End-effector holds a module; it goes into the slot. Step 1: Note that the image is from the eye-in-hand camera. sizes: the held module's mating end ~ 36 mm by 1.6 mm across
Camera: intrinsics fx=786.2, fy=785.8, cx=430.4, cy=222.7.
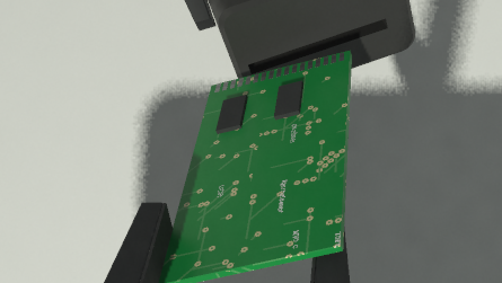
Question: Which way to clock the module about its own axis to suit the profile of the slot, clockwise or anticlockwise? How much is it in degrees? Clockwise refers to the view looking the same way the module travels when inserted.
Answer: 5° clockwise

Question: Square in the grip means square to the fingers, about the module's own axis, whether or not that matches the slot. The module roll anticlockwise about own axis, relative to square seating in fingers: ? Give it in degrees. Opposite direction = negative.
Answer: +17

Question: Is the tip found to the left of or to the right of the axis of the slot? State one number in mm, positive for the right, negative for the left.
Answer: -11.3

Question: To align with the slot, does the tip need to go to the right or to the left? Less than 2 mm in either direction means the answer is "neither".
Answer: Right

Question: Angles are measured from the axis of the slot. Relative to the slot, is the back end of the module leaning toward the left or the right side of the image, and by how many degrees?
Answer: Toward the left side, 18 degrees

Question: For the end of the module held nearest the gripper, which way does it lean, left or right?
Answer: left
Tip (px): [281, 70]
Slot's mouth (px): [319, 46]
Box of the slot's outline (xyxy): [247, 18, 387, 74]
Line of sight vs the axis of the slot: 30°
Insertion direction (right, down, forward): [-0.36, -0.61, 0.71]
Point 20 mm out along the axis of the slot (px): [340, 83]
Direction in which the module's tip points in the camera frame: [-0.05, -0.69, 0.72]
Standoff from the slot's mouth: 8.0 mm
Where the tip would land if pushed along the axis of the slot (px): [274, 55]
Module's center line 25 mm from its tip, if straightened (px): [306, 123]
